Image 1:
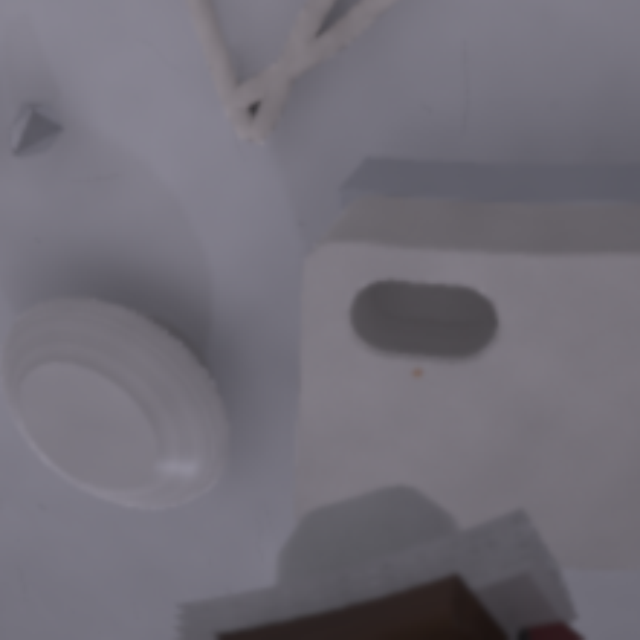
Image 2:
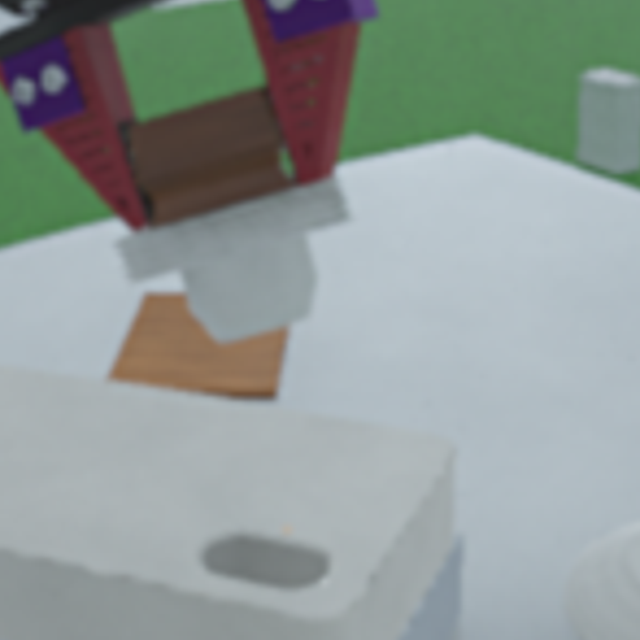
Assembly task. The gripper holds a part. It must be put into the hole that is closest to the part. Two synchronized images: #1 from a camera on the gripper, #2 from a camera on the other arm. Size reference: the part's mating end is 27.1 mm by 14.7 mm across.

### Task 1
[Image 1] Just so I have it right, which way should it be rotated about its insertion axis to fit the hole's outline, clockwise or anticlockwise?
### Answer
Clockwise

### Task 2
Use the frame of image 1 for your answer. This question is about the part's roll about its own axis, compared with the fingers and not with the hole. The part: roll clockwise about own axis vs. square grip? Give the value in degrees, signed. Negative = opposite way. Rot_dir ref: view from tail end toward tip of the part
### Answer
-25

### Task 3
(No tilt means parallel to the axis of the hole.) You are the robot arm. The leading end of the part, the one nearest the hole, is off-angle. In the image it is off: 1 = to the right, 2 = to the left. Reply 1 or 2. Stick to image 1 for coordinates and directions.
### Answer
2

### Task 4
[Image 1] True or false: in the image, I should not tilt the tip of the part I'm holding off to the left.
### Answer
True

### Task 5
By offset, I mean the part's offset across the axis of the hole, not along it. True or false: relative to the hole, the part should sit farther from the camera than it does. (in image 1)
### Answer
False

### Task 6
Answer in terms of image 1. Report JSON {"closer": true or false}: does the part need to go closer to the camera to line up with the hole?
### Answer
{"closer": true}

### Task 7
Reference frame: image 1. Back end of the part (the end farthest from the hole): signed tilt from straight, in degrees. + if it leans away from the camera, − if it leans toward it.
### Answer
4°

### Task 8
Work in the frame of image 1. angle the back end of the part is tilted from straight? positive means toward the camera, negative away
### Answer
-4°

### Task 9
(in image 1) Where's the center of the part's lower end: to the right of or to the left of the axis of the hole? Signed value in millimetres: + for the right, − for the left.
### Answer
3.7

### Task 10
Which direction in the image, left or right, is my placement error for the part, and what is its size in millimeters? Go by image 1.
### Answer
Right, 3.7 mm
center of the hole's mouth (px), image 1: (421, 322)
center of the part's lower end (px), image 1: (363, 516)
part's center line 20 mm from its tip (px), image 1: (374, 618)
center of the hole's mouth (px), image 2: (264, 558)
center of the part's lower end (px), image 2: (265, 328)
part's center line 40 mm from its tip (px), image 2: (209, 141)
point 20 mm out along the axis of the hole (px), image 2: (259, 479)
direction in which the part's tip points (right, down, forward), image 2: [0.28, 0.91, 0.31]
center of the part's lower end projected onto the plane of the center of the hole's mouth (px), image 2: (276, 534)
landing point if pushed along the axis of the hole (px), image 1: (426, 362)
